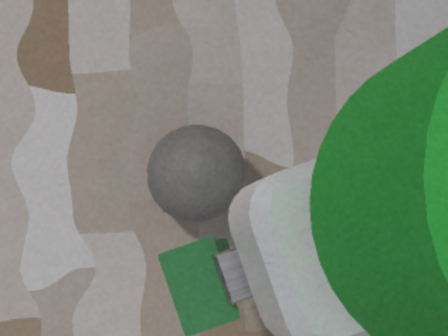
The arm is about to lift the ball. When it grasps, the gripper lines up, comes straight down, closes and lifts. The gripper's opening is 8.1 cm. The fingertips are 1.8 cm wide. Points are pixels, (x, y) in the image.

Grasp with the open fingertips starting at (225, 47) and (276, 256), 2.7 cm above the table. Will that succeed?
No
